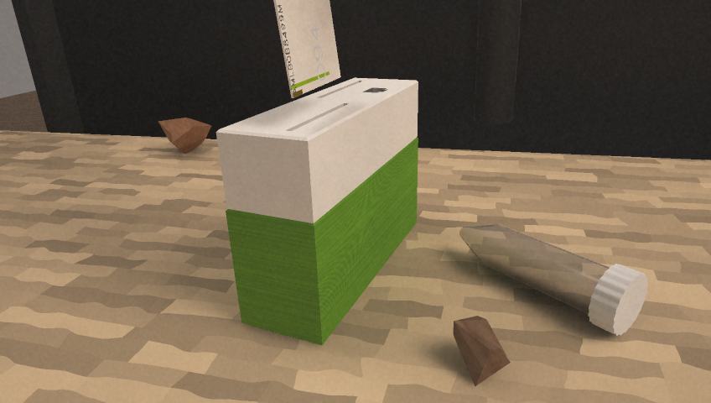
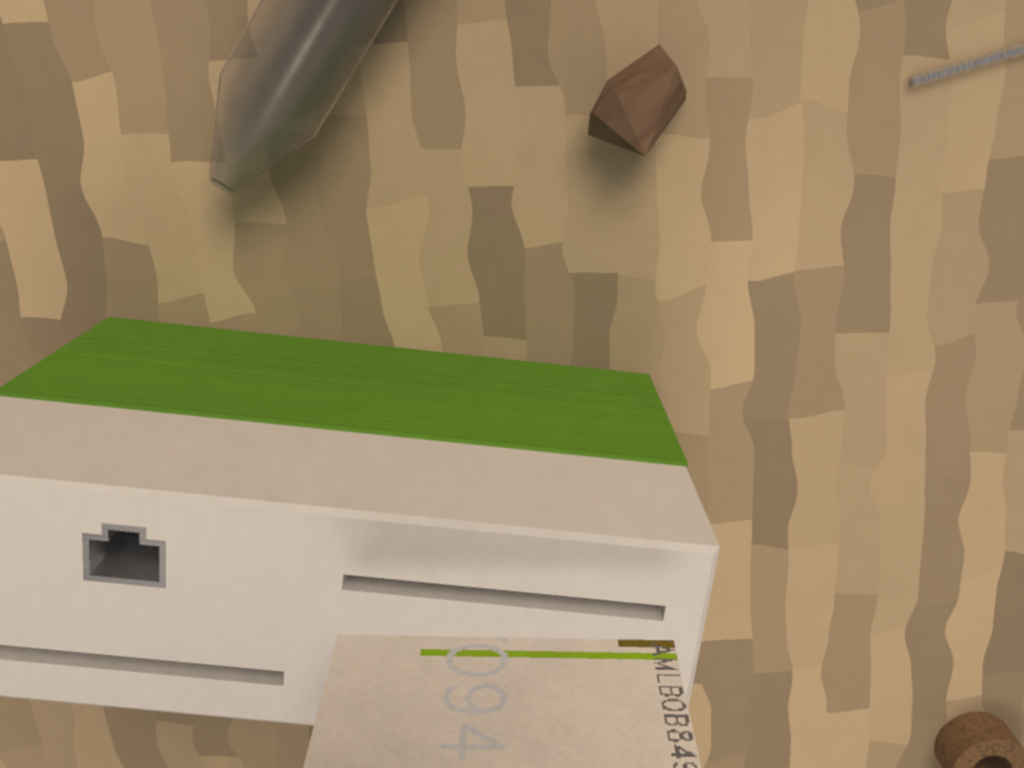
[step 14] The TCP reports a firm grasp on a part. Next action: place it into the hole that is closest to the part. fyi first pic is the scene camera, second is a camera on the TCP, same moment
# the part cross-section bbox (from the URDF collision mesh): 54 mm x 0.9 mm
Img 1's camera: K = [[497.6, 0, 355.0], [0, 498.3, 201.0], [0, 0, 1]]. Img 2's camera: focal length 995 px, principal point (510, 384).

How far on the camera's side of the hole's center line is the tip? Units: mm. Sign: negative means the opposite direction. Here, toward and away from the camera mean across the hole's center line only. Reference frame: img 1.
+0.3
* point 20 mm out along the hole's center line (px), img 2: (503, 664)
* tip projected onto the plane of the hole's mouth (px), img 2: (505, 597)
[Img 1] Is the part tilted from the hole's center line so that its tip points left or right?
right
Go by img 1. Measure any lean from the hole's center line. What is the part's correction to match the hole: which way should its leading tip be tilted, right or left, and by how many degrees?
Left, 6.0 degrees
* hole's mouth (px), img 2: (504, 597)
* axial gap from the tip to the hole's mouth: 13.0 mm
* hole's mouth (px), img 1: (320, 115)
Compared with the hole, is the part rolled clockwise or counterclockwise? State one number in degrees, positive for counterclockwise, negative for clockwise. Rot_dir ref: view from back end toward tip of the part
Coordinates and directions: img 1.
+5.4
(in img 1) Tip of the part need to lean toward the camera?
No
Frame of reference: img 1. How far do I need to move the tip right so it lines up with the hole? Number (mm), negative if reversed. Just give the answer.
0.0
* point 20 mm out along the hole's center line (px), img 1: (317, 70)
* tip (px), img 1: (318, 86)
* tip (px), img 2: (505, 638)
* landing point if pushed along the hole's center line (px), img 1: (320, 115)
